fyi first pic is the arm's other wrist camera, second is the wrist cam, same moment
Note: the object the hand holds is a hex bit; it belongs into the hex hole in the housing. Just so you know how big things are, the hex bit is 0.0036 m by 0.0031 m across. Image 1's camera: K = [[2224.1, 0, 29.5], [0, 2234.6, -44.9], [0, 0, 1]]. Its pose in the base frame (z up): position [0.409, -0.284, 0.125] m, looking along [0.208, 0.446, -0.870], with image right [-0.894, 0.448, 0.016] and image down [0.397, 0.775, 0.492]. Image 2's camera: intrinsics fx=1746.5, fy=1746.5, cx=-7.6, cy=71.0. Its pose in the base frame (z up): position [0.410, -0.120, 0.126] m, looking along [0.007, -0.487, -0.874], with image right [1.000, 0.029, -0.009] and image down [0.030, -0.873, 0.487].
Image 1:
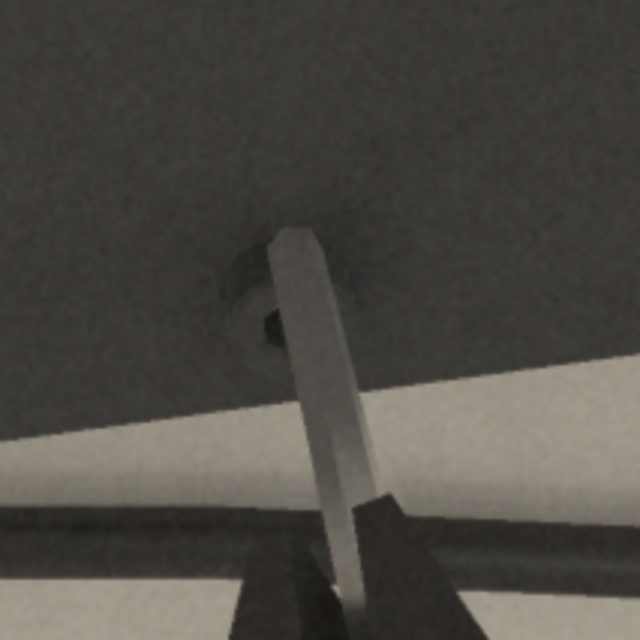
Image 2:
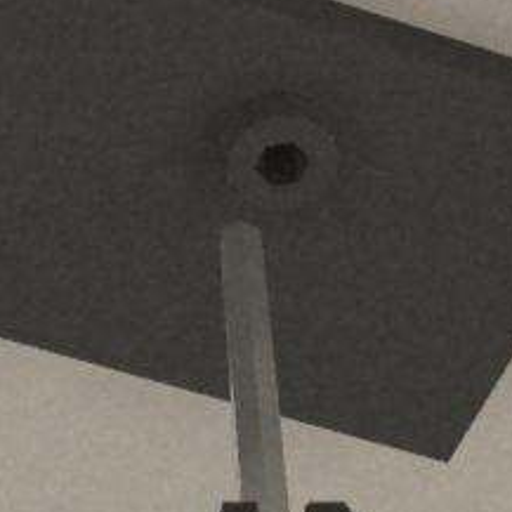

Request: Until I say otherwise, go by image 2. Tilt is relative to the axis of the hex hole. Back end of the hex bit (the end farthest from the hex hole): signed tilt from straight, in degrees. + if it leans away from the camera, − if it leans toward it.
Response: 5°
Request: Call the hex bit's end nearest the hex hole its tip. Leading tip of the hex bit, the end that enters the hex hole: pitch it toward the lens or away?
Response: Away
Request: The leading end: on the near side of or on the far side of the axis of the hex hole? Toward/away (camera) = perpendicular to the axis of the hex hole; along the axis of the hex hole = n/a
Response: far side
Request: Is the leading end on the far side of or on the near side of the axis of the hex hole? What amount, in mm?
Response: 5.3 mm to the far side
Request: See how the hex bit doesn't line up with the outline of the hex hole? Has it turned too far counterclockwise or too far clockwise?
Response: counterclockwise
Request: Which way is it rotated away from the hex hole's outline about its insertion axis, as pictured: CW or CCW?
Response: CCW
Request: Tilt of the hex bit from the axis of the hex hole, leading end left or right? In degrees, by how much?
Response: 4° right
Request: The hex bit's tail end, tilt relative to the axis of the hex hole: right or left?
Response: left
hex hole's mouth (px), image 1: (293, 330)
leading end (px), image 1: (294, 247)
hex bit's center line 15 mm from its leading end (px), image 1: (325, 380)
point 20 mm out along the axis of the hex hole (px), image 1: (335, 552)
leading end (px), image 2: (239, 235)
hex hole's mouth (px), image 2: (282, 167)
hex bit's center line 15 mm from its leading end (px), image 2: (251, 370)
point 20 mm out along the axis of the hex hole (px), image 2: (322, 324)
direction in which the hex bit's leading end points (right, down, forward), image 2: [0.06, -0.57, 0.82]
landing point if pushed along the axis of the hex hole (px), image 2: (239, 233)
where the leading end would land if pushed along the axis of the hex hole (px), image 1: (293, 244)
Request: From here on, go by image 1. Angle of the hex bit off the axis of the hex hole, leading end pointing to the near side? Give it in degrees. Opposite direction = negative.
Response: -7
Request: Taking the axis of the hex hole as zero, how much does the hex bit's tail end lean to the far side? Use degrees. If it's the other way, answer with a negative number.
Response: -7
